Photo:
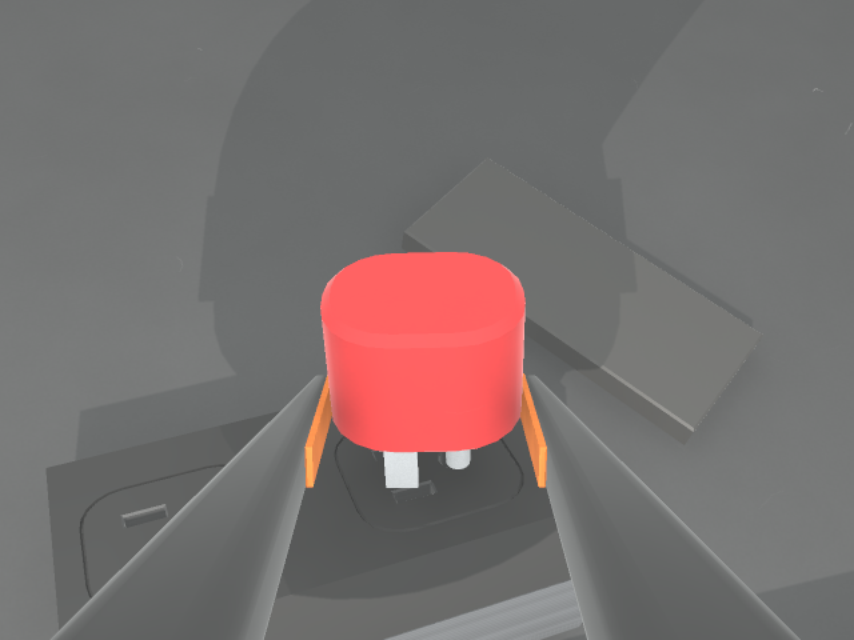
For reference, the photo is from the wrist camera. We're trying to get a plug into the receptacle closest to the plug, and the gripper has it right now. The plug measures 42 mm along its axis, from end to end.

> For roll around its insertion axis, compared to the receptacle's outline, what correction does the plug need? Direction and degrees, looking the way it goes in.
Counterclockwise 21°

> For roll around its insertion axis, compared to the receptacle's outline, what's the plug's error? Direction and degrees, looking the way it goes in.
Clockwise 21°

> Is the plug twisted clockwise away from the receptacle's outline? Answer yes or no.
Yes
